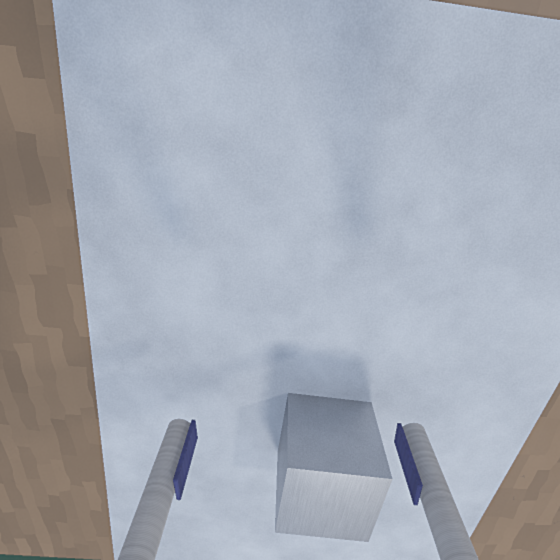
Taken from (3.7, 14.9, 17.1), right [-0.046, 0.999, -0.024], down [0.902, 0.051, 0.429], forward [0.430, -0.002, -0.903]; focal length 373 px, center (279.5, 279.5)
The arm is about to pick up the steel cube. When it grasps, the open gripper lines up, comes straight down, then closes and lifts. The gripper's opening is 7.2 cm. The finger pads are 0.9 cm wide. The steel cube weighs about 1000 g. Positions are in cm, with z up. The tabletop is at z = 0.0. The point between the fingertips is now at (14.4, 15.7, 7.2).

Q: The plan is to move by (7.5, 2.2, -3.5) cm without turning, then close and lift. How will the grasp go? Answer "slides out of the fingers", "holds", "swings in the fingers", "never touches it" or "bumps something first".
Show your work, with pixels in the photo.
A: Open fingertips: (259, 480) and (394, 483)
Their height above the table: 3.7 cm
Way in: clear.
The fingers overlap it by 1.4 cm from their tips.
Width at the pads: 5.1 cm
Once gripped, the pads press on it about 5° from head-on.
Weight: about 1000 g
Center of mass: (326, 463), 0.0 cm horizontally from the middle of where it's gripped
The pads can hold that.
Answer: holds
